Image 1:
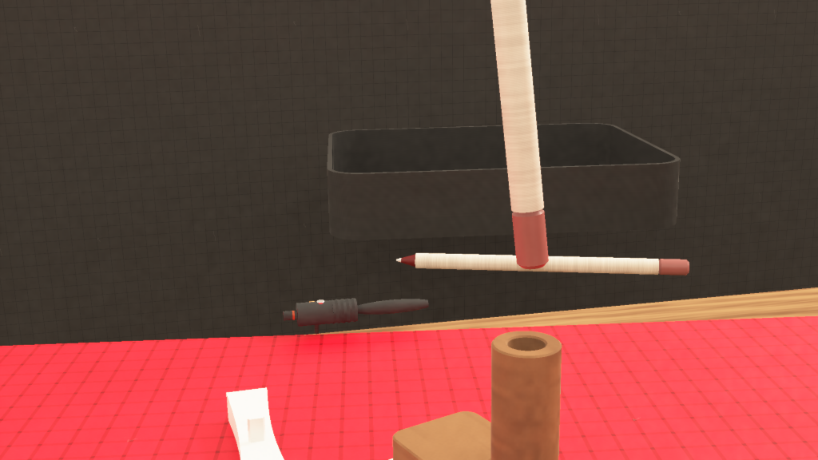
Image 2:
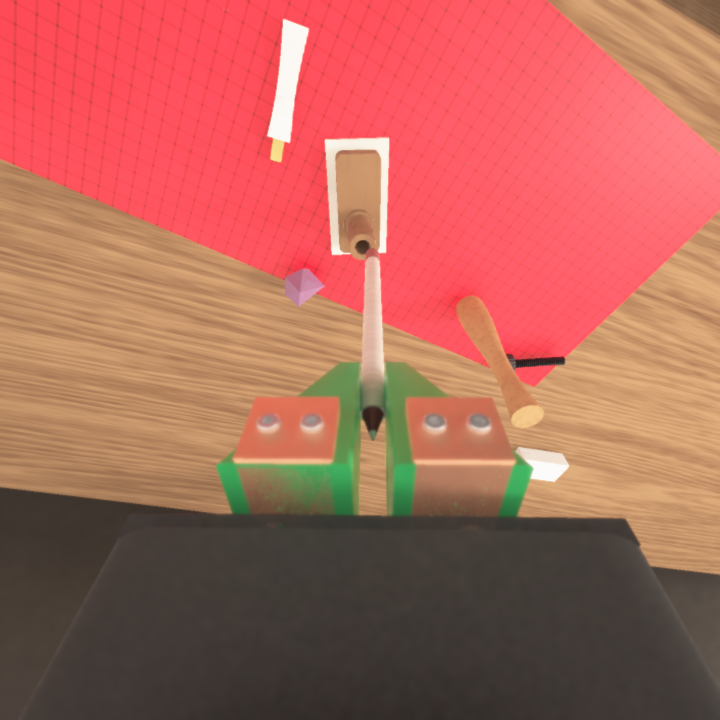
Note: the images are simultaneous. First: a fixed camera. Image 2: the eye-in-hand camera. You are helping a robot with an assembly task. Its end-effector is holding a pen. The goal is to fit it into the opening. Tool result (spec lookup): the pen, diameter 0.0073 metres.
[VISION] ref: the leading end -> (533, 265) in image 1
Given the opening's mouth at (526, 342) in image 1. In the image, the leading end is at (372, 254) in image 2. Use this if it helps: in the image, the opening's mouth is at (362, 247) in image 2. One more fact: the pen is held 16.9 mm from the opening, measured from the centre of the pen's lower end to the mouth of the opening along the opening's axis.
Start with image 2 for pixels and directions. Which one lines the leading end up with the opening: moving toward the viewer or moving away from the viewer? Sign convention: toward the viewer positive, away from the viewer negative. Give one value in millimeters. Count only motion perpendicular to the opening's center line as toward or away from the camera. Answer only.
-2.4
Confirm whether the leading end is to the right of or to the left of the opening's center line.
Right
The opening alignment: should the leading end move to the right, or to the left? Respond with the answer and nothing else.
Left
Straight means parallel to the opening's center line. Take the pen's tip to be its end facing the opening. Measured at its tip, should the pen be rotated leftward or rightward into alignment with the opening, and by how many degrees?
Leftward, 4°
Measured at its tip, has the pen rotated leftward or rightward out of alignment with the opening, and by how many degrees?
Rightward, 4°
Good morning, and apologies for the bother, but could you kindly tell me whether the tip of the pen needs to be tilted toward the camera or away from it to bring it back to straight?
Toward
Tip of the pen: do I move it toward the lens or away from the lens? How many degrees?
Toward the lens, 4°
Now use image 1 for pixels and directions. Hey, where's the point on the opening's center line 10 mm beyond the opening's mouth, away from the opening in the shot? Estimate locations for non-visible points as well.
(527, 301)
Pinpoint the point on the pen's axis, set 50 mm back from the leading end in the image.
(512, 45)
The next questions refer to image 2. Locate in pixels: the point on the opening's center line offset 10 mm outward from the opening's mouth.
(363, 254)
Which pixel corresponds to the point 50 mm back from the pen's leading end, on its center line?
(372, 294)
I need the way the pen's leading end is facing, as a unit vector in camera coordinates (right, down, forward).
[0.03, -0.58, 0.82]
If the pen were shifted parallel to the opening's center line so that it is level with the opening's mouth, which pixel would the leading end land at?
(369, 241)
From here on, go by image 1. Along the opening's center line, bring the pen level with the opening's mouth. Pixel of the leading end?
(531, 334)
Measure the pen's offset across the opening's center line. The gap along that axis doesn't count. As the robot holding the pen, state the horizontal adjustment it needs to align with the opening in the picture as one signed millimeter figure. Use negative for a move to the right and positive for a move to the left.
+1.2 mm
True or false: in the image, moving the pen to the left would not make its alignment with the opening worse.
True
